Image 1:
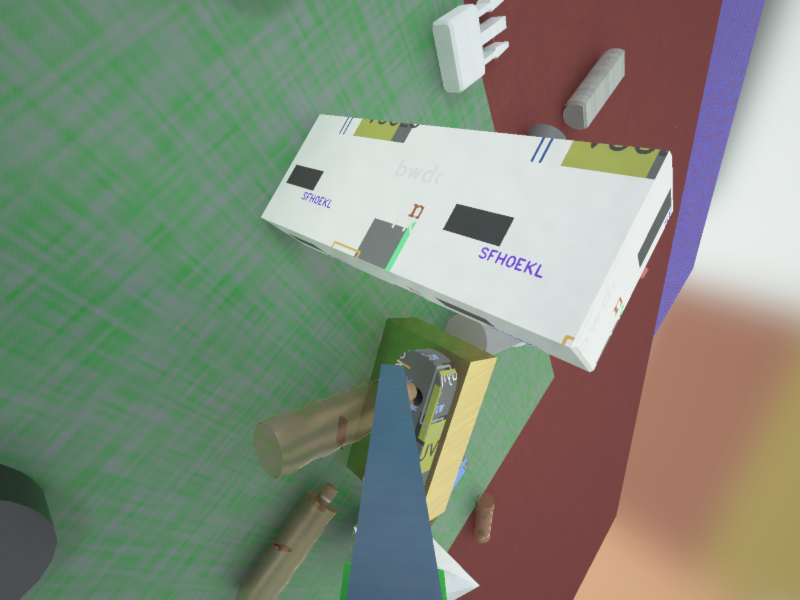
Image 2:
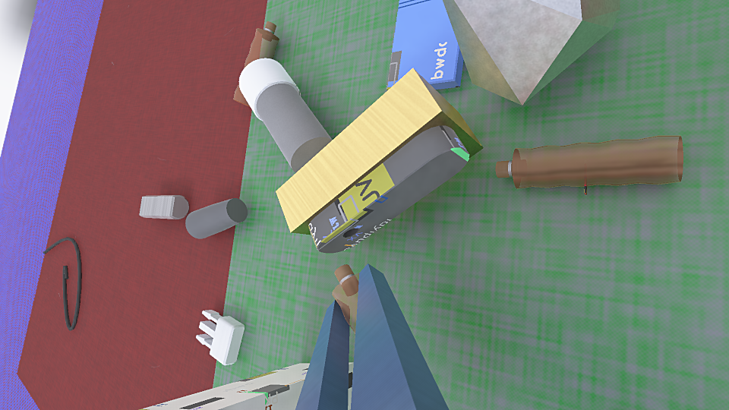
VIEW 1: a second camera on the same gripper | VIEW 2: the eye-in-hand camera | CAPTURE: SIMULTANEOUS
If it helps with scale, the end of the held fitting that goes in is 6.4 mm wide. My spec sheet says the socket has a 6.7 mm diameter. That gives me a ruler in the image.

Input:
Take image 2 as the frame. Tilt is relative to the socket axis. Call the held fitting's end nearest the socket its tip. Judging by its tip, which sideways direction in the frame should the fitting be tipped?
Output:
Right

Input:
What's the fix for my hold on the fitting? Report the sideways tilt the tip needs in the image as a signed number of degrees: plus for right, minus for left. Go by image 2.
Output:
7°

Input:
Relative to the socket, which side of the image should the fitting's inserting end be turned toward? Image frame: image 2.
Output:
Right

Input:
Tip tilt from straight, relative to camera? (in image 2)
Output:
5° away from the camera.

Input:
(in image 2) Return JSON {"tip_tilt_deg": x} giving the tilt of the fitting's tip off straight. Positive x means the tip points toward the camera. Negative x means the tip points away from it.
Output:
{"tip_tilt_deg": -5}

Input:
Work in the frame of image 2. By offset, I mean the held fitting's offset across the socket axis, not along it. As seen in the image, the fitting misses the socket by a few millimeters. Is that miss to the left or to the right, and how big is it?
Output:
To the left, 9.0 mm

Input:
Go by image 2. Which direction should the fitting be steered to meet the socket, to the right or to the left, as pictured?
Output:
It should be steered to the right.
